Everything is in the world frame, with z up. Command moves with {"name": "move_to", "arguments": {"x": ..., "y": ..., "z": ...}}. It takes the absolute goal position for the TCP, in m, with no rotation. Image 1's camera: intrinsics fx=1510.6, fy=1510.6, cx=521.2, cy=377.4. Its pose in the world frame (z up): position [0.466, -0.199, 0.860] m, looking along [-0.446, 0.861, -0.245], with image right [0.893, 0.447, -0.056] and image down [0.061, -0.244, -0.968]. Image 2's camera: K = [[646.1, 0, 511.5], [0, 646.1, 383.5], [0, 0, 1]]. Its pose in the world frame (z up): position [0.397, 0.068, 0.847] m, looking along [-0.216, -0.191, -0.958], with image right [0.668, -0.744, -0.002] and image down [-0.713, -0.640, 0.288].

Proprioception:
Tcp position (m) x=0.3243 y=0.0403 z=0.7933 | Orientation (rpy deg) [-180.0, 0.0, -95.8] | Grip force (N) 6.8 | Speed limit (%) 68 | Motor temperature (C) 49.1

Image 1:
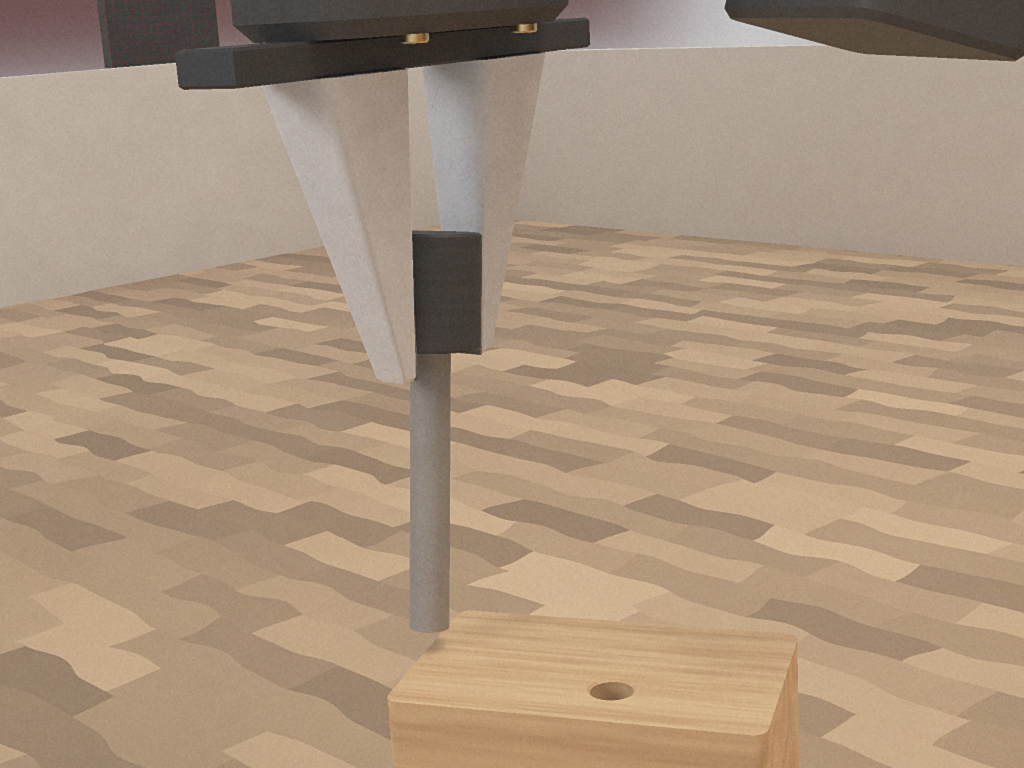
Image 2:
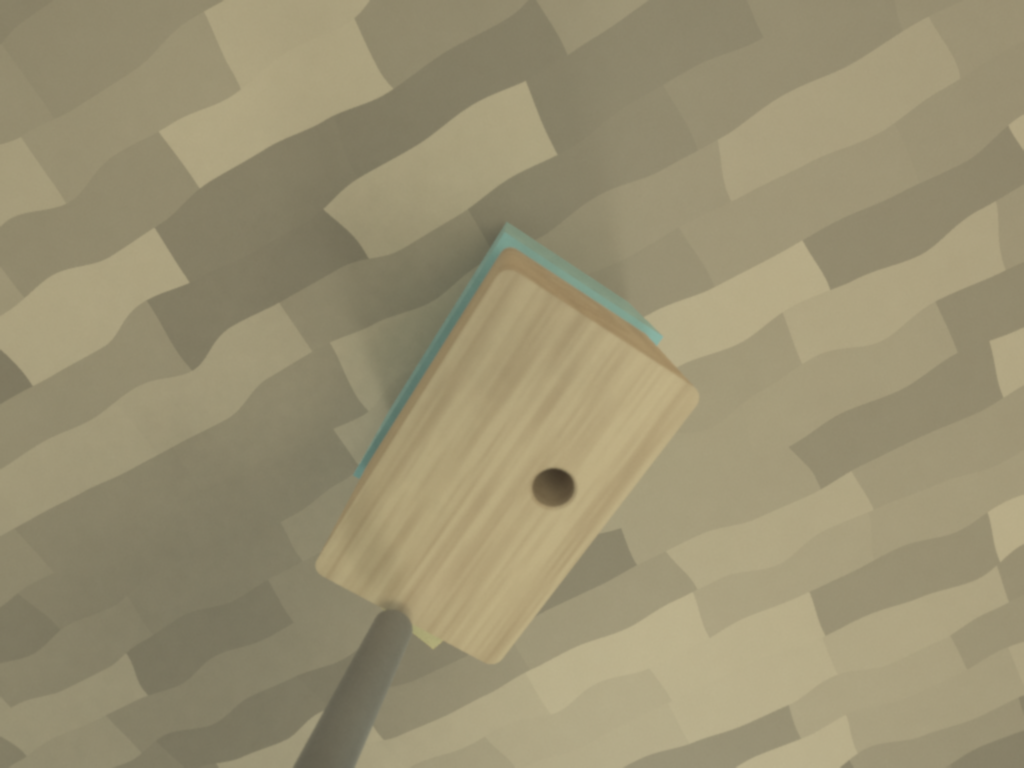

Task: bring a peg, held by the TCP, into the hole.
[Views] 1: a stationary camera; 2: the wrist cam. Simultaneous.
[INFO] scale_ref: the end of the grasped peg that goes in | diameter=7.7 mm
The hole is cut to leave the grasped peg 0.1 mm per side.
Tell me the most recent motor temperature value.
49.1 C
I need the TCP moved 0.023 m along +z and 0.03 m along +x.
{"name": "move_to", "arguments": {"x": 0.3543, "y": 0.0403, "z": 0.8163}}
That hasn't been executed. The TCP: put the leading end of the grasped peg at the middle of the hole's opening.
{"name": "move_to", "arguments": {"x": 0.3643, "y": 0.0357, "z": 0.7890}}
